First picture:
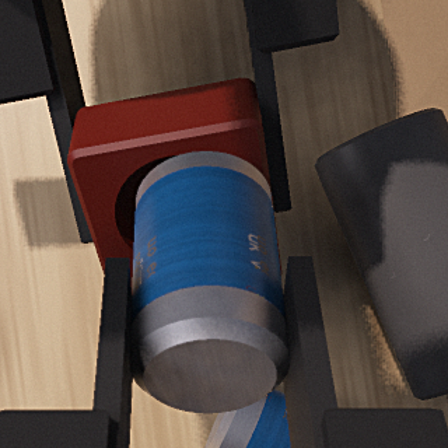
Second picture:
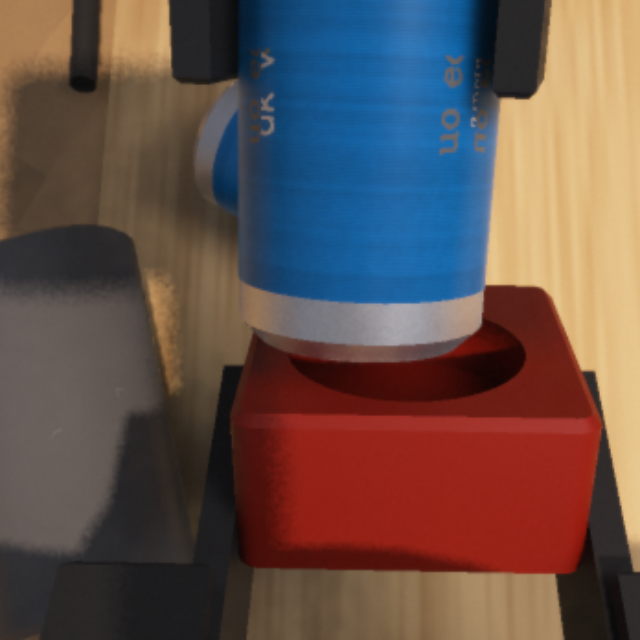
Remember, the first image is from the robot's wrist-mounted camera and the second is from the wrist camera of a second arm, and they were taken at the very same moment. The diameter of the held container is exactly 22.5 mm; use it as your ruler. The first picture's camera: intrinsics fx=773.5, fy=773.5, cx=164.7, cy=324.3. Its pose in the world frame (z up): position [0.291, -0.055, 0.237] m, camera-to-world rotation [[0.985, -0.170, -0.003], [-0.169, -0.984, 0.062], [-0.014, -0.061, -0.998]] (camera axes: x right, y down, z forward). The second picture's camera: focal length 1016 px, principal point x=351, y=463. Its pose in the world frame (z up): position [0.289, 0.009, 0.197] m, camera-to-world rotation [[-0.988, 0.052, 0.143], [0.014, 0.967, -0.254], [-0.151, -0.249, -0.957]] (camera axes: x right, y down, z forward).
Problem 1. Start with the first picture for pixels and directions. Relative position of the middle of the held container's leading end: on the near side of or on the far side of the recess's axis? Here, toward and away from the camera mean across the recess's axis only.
near side

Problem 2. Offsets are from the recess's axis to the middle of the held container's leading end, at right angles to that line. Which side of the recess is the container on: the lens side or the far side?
the lens side

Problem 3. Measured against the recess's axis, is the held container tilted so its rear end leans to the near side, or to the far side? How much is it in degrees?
far side, 9.7°
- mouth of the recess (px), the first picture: x=181, y=214
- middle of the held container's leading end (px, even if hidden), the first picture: x=203, y=196
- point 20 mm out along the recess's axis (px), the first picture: x=182, y=287
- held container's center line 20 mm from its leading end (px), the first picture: x=206, y=287
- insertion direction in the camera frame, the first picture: [0.01, -0.68, 0.74]
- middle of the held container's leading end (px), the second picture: x=359, y=336
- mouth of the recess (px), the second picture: x=406, y=348
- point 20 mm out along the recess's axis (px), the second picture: x=413, y=143
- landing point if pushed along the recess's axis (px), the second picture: x=359, y=369
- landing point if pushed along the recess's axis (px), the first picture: x=202, y=185

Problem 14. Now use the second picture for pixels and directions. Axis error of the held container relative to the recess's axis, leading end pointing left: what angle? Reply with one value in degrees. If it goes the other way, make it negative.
1.5

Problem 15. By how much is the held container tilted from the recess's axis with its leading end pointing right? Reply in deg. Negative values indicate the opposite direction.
-1.5

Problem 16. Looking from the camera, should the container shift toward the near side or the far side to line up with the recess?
Far side

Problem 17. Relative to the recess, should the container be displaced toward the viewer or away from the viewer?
Away from the viewer
